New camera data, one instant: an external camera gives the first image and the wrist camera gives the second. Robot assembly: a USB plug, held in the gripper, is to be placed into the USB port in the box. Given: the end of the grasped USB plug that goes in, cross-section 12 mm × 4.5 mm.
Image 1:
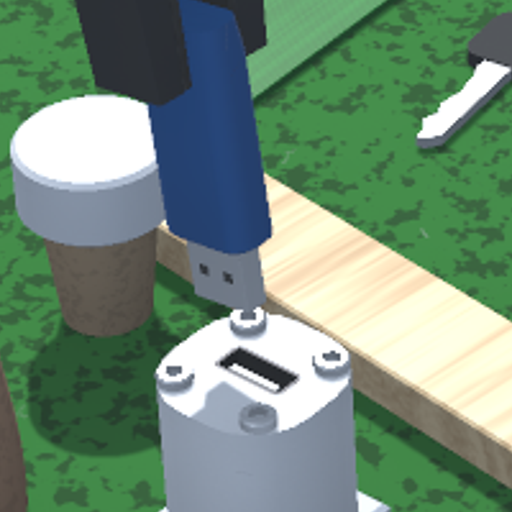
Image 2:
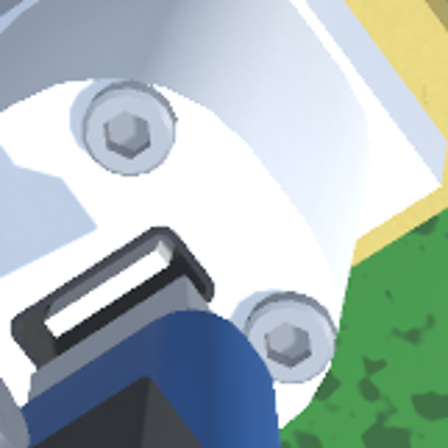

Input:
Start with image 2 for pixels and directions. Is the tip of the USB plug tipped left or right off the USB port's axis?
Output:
left
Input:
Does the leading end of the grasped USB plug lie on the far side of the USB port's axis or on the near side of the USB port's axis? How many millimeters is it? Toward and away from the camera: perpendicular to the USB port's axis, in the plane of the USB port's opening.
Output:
3.8 mm to the near side
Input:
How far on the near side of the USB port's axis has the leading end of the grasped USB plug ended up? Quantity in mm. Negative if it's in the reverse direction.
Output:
+3.8
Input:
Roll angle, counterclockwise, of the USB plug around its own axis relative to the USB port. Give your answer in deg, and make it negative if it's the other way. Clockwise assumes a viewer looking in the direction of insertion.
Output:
-2
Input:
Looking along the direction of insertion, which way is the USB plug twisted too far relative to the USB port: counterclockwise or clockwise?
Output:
clockwise
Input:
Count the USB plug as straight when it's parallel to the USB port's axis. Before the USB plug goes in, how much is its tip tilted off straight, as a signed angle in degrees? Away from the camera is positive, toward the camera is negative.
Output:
+6°
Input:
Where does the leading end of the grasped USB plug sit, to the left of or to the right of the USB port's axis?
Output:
right
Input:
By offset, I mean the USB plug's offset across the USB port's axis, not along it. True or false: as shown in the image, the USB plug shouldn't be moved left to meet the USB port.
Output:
False
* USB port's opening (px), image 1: (258, 370)
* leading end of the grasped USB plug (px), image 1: (231, 298)
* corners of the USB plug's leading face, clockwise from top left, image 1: (194, 295), (214, 282), (267, 302), (248, 314)
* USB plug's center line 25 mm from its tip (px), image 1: (208, 160)
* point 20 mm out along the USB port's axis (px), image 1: (251, 270)
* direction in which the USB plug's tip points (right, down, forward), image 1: [0.12, 0.90, 0.41]
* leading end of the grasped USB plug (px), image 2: (126, 351)
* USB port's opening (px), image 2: (111, 309)
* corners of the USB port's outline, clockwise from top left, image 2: (14, 326), (163, 230), (210, 291), (61, 385)
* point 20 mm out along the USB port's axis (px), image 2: (61, 443)
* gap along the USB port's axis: 12.9 mm
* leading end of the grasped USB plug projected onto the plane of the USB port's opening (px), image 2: (155, 269)
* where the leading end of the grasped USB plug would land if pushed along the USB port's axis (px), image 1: (235, 362)
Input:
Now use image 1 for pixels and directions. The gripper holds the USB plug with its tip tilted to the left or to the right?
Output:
The tip is tilted to the right.
